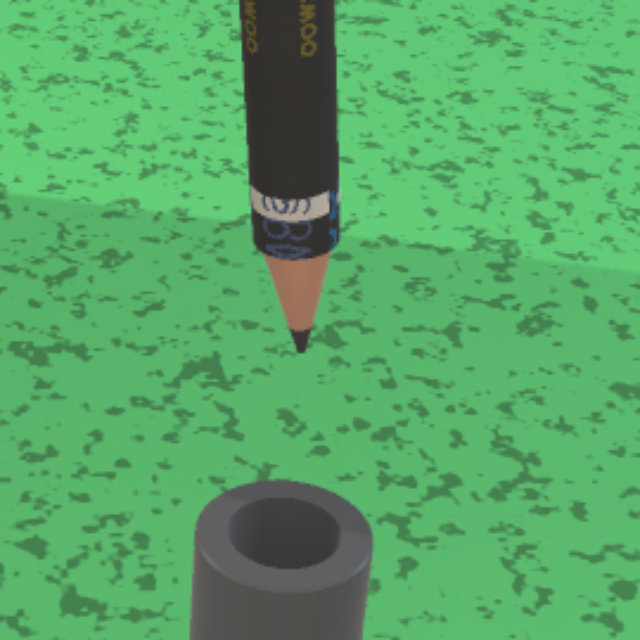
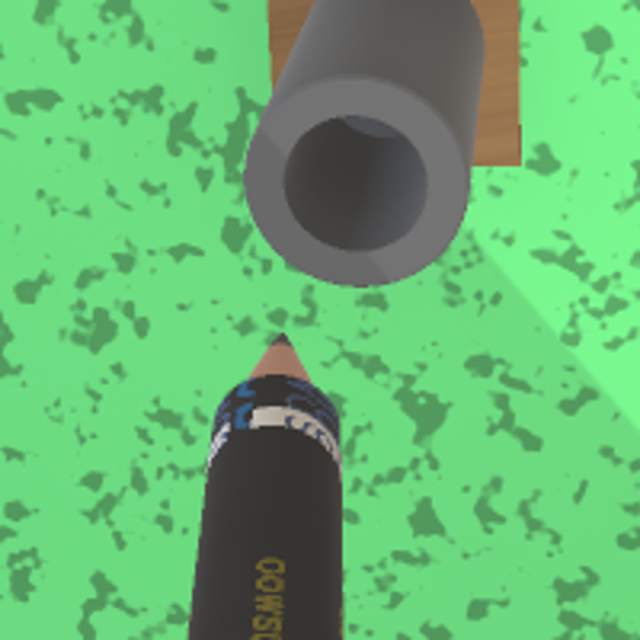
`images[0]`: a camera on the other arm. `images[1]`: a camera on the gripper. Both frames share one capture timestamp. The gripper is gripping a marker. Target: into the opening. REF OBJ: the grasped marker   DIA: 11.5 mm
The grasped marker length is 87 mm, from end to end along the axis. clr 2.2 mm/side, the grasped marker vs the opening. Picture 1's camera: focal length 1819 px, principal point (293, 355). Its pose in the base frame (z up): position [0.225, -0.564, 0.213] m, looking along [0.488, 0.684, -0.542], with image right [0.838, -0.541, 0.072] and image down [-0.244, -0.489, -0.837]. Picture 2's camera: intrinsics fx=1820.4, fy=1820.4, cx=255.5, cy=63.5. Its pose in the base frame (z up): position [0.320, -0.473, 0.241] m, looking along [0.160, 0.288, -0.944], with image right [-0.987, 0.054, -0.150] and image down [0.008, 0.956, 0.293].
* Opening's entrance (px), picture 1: (284, 532)
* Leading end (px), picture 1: (301, 351)
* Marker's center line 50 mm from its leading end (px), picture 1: (287, 9)
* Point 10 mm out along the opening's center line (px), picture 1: (289, 474)
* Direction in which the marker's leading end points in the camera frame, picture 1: [0.04, 0.82, 0.57]
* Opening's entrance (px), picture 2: (355, 184)
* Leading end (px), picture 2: (281, 338)
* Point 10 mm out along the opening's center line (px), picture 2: (345, 218)
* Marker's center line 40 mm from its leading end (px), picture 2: (268, 575)
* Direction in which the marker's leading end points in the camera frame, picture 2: [0.04, -0.32, 0.95]
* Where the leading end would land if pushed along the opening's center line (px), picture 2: (312, 242)
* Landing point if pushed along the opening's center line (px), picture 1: (288, 495)

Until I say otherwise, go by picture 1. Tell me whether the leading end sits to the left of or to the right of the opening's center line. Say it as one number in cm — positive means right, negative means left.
0.01

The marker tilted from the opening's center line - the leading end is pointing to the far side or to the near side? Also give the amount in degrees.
Far side, 2°

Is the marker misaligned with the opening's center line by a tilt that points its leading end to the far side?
Yes

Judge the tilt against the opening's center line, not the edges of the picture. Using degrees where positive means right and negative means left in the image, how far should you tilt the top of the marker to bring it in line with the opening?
6°

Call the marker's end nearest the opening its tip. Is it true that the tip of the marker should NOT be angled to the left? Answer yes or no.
no

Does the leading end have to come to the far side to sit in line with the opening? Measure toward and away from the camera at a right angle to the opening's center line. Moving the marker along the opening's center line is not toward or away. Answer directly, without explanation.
No

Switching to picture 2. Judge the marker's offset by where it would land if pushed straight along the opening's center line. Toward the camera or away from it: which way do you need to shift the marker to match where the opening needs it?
Toward

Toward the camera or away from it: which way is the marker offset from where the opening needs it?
Away

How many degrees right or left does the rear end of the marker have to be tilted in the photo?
7° left.

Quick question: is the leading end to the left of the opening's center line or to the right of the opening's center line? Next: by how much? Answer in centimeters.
Left, 0.27 cm

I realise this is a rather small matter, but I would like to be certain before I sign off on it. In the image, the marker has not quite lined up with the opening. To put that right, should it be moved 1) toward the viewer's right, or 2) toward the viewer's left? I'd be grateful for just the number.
1
